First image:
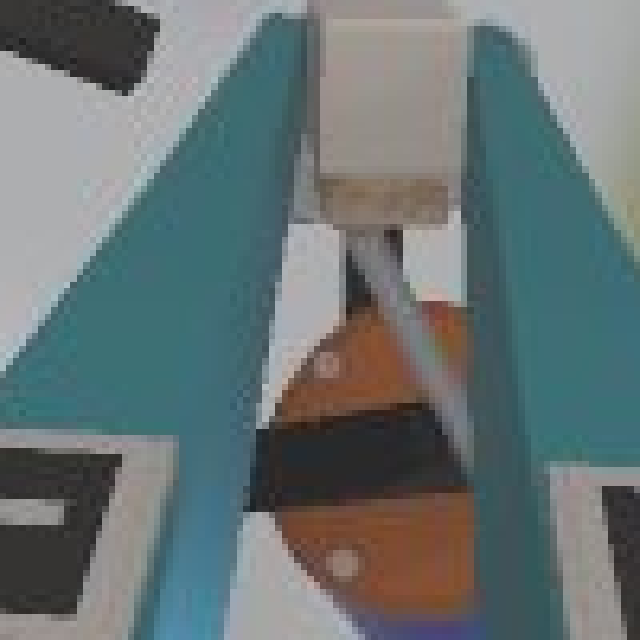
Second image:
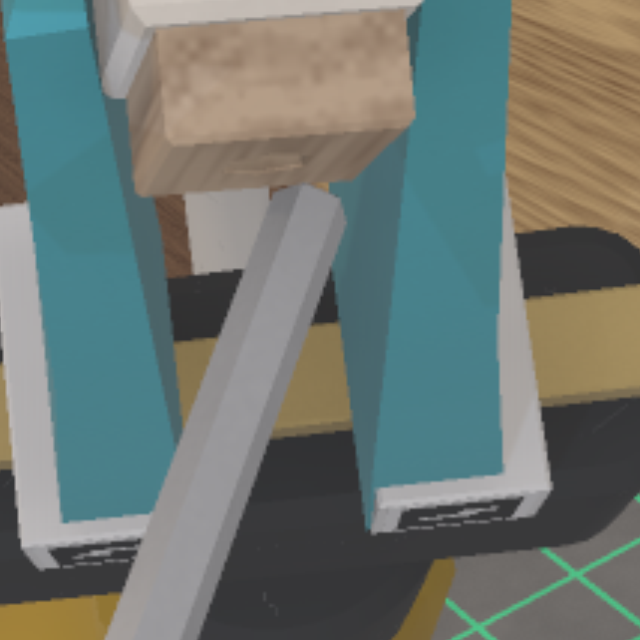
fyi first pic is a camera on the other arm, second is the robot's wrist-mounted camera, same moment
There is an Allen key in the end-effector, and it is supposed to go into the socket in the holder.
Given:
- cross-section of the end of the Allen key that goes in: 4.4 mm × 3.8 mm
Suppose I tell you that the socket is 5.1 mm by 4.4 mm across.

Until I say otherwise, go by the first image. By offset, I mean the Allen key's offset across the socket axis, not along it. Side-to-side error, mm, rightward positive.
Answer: -2 mm

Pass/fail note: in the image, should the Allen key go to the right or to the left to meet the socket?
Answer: To the right

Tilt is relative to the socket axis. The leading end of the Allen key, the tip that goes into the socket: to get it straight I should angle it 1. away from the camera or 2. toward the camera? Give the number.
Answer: 1

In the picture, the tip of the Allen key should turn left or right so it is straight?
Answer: right

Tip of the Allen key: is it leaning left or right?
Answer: Left.
